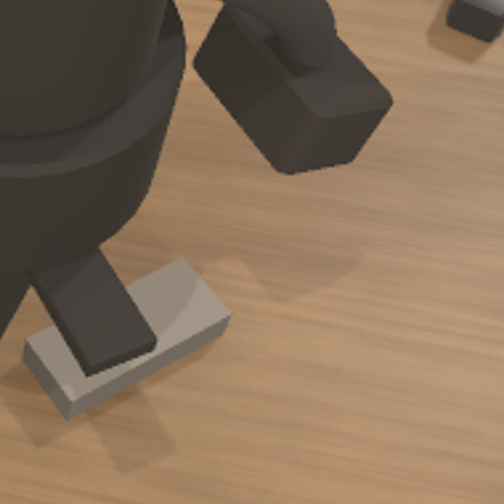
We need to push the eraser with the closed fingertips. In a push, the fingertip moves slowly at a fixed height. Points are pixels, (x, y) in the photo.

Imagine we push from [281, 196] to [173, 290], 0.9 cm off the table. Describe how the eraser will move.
It slides along with almost no turn.
